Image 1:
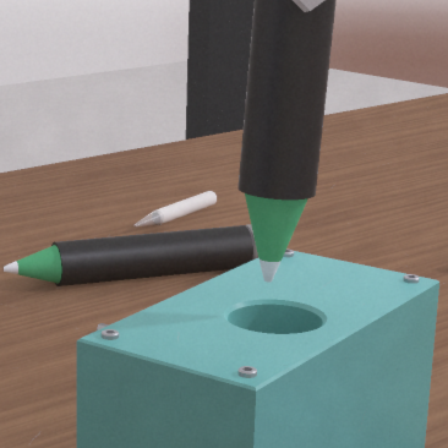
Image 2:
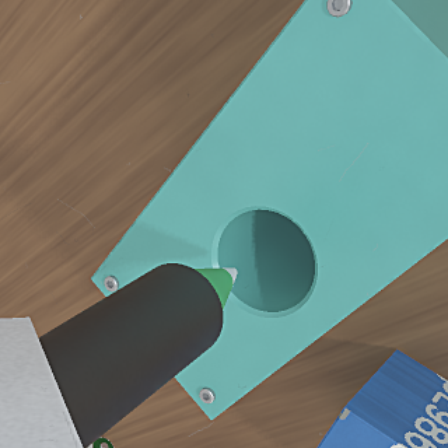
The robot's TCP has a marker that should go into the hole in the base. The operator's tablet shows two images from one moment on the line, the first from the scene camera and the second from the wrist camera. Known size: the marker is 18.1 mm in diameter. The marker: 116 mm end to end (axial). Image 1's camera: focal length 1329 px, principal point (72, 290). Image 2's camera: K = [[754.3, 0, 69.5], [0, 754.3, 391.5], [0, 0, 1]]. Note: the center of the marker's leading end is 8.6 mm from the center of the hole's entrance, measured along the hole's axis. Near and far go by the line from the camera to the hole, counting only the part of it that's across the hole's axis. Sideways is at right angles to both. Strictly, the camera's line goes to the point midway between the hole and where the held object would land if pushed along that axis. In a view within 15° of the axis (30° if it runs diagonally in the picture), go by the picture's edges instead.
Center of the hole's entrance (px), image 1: (275, 316)
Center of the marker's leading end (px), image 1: (267, 281)
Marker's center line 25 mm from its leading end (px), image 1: (277, 178)
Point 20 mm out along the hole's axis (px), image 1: (279, 236)
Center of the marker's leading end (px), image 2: (233, 272)
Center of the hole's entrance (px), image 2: (262, 263)
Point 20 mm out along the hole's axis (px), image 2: (212, 297)
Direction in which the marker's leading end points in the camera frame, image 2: [0.60, -0.43, 0.67]
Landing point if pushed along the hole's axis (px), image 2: (253, 258)
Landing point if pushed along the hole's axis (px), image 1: (266, 314)
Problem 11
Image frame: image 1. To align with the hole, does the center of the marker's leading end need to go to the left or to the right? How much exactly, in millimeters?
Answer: 2.1 mm right
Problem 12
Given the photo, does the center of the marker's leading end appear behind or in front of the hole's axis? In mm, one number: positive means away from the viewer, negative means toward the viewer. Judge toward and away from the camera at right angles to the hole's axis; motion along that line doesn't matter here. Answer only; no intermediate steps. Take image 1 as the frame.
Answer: 0.4
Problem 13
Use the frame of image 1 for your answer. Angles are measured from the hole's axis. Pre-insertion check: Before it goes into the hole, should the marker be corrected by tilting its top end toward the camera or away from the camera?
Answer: Its top end should be tilted 2.2° toward the camera.
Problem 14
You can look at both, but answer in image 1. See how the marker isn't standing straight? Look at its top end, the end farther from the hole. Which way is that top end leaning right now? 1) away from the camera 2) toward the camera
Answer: 1
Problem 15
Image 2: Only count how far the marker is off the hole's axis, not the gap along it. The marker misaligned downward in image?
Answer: No
